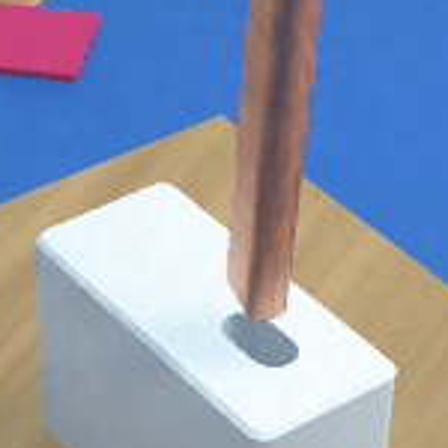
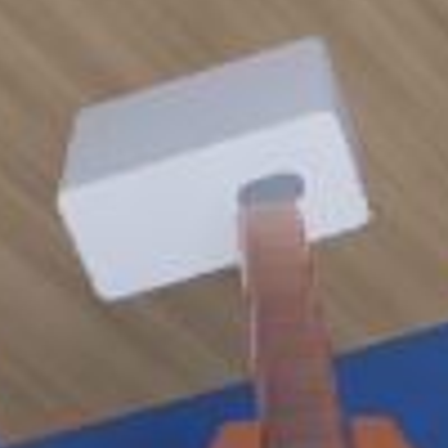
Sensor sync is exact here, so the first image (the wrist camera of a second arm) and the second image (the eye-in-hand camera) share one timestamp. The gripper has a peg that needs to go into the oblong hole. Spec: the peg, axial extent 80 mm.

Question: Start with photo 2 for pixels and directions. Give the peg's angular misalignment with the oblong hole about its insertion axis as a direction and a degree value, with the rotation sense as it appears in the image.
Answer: clockwise 17 deg
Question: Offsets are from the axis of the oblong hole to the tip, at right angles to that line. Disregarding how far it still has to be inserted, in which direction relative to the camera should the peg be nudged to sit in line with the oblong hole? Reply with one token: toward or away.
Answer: toward
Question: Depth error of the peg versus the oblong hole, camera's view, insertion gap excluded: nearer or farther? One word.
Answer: farther
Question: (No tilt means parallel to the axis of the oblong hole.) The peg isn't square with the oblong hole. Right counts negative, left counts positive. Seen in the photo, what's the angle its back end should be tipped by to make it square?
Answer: 3°
